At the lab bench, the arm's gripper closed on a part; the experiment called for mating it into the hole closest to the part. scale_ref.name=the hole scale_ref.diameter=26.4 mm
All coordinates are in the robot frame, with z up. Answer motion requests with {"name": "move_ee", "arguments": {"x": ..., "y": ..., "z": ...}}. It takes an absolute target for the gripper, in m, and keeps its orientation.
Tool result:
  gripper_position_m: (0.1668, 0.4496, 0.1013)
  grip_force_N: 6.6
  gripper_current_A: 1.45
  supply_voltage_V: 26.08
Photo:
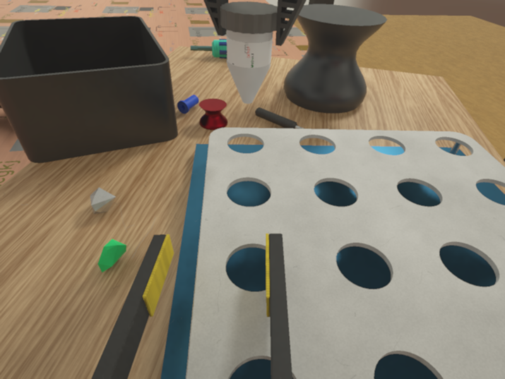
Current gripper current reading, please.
1.45 A

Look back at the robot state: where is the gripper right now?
(0.1668, 0.4496, 0.1013)
